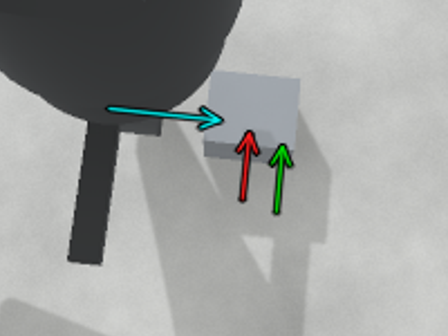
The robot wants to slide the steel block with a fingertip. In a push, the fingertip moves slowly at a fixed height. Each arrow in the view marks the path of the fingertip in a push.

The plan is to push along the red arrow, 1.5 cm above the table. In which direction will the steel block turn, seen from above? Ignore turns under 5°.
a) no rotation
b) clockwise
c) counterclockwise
a
